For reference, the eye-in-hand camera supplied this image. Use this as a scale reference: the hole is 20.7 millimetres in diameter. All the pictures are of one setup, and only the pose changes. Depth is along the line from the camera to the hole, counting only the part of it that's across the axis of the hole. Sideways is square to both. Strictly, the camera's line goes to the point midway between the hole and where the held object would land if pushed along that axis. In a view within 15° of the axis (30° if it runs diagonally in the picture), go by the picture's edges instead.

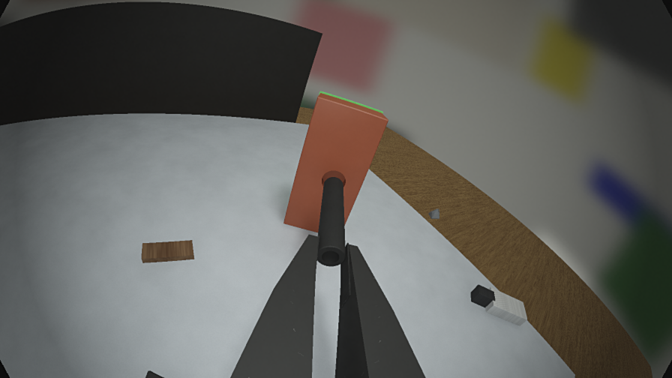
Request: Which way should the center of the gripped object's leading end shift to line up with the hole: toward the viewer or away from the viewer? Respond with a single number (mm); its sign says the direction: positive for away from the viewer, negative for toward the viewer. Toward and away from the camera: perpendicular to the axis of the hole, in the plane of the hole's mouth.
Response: 0.0

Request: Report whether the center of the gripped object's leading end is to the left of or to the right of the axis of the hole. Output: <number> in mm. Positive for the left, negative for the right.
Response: 0.0

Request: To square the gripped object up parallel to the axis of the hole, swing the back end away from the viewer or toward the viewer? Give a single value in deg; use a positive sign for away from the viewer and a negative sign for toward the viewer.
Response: 0

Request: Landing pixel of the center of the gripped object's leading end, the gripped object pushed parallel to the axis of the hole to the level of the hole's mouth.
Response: [333, 181]

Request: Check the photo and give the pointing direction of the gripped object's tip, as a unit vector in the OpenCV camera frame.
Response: [0.01, -0.49, 0.87]

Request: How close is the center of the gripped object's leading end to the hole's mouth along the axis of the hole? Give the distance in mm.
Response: 7.7 mm

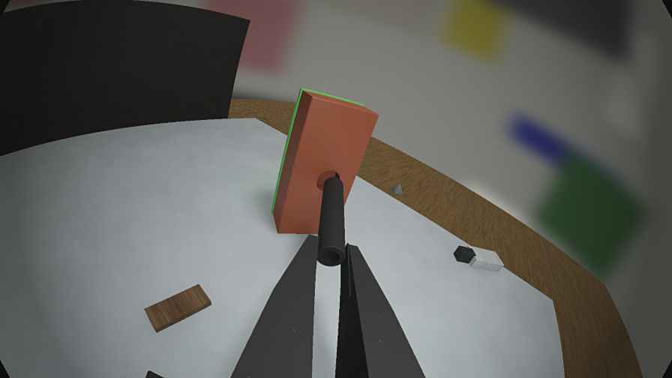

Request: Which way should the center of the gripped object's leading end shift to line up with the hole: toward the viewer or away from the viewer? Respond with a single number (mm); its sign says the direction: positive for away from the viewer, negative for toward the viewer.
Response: -2.6

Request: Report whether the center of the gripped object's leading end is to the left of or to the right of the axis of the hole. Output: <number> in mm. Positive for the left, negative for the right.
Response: -1.4

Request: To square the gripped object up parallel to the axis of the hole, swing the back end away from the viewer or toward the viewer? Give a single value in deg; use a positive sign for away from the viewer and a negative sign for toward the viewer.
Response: 15

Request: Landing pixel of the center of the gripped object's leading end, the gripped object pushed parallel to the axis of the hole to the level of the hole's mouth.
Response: [331, 182]

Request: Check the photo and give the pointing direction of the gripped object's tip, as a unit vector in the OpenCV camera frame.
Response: [0.01, -0.49, 0.87]

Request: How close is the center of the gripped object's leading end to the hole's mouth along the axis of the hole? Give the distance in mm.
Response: 5.6 mm

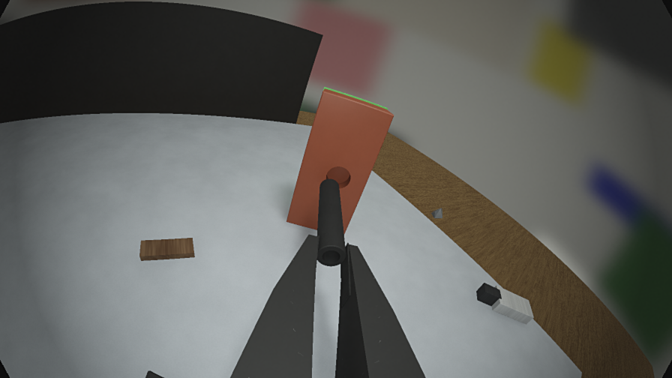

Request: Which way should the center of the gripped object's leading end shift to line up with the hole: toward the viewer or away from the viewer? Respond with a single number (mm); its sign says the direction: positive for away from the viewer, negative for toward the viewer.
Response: -6.4

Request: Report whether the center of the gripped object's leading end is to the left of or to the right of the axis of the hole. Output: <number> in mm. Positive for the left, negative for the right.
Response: 7.2

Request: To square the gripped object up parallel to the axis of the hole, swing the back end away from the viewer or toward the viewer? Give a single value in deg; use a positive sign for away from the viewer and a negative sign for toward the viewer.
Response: 0

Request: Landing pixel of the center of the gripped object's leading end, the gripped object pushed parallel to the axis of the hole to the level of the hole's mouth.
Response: [329, 184]

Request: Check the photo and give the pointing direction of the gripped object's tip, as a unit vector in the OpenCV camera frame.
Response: [-0.03, -0.46, 0.89]

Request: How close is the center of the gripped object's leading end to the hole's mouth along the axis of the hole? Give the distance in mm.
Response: 5.7 mm
